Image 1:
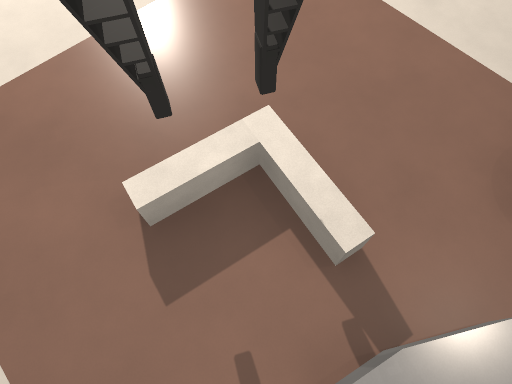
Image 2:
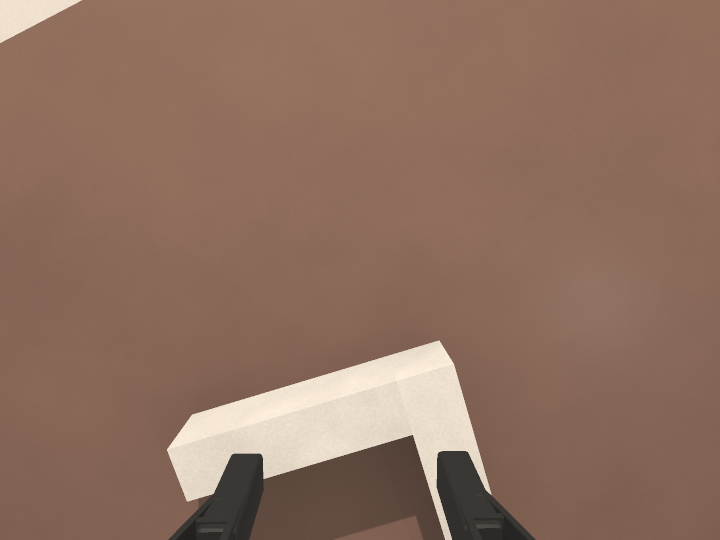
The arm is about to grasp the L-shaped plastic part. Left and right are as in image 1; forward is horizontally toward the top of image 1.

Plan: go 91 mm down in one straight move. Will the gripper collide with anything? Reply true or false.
true
